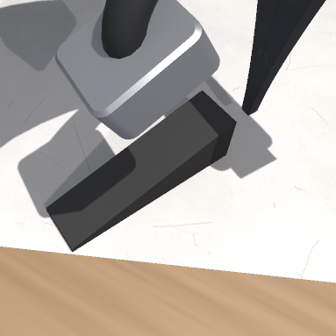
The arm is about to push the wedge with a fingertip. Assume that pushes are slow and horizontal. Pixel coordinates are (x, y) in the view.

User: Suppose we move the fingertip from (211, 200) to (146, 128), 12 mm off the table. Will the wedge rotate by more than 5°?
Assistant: Yes.
